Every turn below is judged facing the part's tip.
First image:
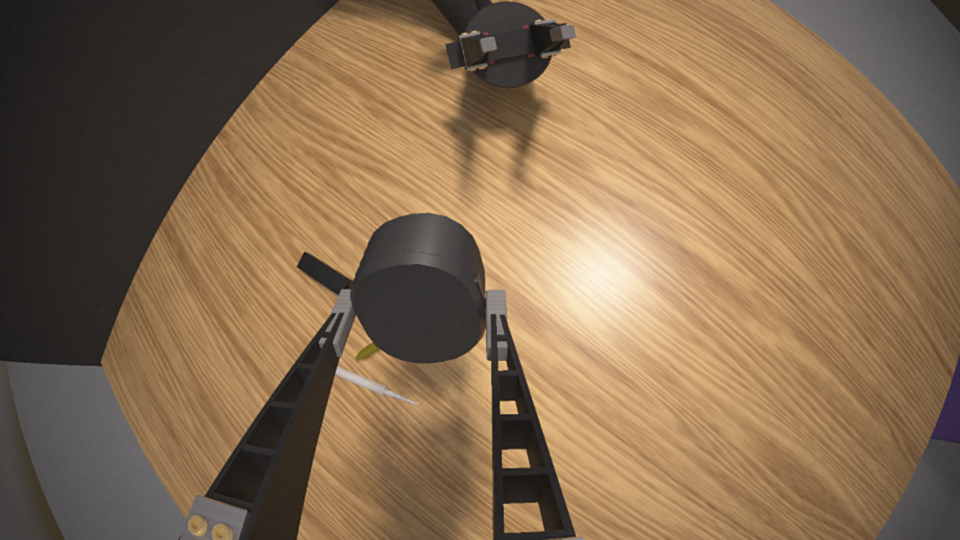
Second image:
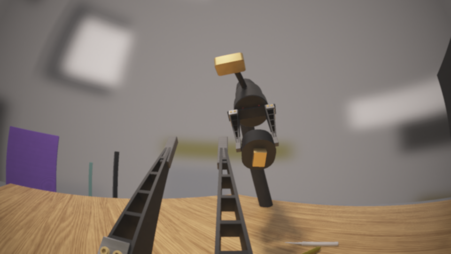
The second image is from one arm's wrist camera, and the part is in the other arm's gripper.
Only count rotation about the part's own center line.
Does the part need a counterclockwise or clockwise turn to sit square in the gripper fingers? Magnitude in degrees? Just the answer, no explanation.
11.7° counterclockwise
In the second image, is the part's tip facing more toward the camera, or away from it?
Toward
